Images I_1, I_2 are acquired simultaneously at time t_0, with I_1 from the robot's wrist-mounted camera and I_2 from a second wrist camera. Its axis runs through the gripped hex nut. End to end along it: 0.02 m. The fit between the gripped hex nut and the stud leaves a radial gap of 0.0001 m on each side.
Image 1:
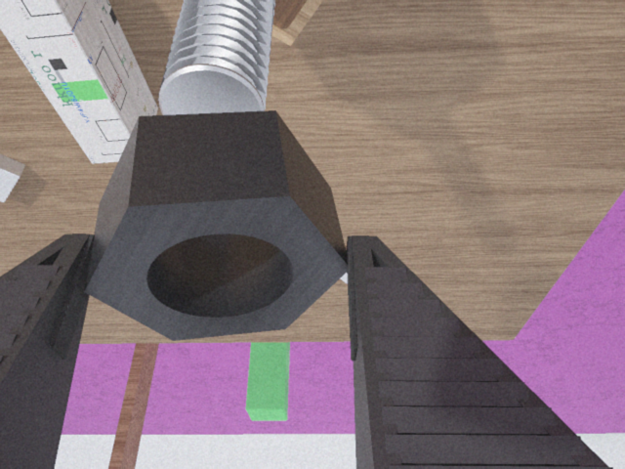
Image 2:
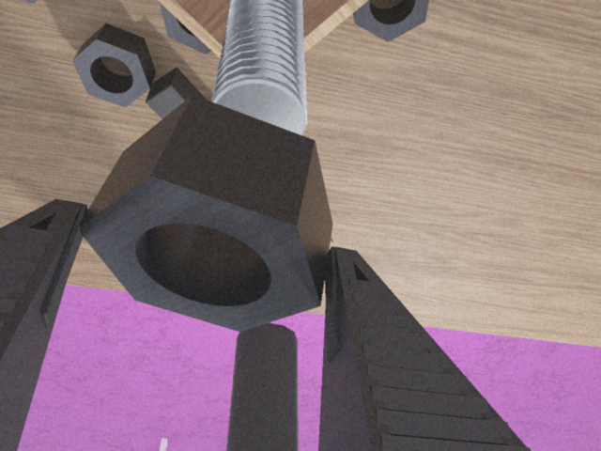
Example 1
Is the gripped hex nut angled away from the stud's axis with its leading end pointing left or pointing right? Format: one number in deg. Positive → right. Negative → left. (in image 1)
-7

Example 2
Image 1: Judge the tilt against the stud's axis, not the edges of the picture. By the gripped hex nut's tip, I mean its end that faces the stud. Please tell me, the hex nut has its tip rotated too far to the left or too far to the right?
Too far to the left.

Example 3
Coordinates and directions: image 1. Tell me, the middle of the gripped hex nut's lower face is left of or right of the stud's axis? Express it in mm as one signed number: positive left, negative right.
-4.1

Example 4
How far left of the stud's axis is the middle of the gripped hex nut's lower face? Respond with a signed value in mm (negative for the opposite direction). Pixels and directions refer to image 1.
-4.1

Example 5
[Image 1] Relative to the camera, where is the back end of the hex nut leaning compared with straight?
Toward the camera

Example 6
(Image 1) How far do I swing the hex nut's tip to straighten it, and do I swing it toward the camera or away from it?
7°, toward the camera
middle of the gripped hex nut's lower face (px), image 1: x=218, y=193
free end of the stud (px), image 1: x=211, y=111
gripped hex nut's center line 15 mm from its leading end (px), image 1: x=221, y=254
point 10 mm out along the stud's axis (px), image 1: x=206, y=143
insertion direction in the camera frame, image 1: [0.01, -0.82, 0.57]
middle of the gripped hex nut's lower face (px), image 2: x=232, y=187
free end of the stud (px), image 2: x=257, y=124
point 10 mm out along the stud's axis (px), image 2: x=255, y=150
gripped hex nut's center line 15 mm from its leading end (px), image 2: x=211, y=245
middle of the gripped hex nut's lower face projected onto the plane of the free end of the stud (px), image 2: x=240, y=119
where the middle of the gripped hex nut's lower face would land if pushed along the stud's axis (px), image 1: x=230, y=112
